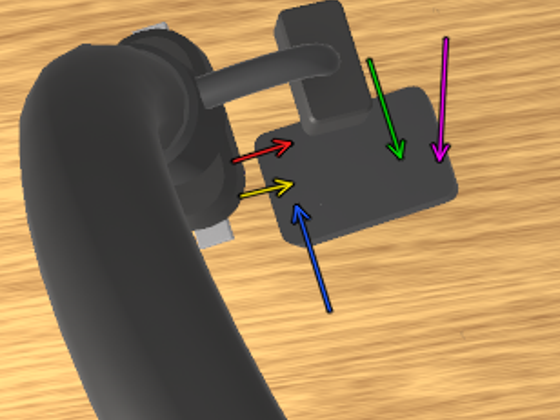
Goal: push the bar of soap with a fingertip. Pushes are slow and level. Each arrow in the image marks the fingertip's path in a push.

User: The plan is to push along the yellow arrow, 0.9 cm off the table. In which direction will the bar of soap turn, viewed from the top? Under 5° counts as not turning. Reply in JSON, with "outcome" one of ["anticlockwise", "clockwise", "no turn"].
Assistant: {"outcome": "no turn"}
